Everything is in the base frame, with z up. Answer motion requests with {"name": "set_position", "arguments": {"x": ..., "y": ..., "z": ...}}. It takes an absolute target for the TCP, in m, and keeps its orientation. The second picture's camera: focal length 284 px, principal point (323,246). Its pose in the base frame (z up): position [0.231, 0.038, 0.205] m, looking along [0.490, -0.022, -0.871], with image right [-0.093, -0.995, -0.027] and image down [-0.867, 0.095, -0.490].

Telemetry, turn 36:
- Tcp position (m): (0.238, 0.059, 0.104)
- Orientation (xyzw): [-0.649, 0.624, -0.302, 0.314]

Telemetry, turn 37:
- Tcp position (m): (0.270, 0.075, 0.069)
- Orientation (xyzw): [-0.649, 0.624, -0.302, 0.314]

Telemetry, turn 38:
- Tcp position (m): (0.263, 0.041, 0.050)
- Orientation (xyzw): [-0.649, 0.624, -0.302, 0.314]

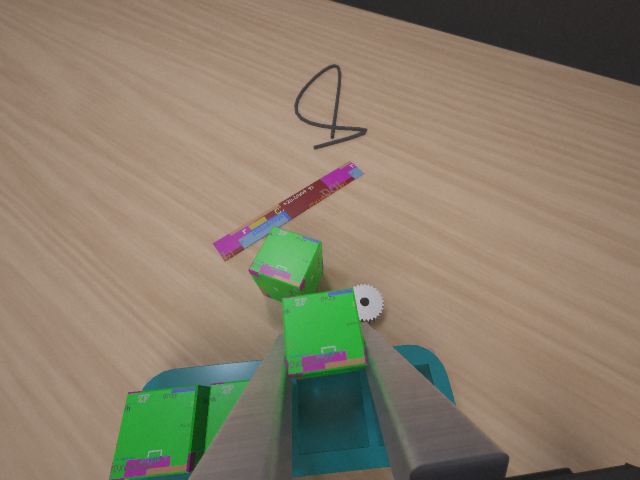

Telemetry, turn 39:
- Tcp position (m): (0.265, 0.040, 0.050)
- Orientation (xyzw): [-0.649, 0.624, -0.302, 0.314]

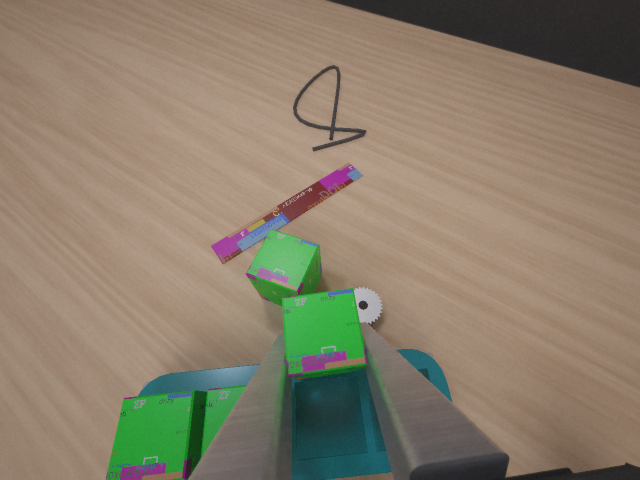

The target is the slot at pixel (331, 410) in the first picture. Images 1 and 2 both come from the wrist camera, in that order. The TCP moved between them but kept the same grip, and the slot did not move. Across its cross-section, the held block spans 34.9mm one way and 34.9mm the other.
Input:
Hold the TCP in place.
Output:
{"name": "set_position", "arguments": {"x": 0.265, "y": 0.040, "z": 0.050}}
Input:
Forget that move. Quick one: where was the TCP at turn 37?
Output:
(0.270, 0.075, 0.069)
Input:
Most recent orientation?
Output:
[-0.649, 0.624, -0.302, 0.314]
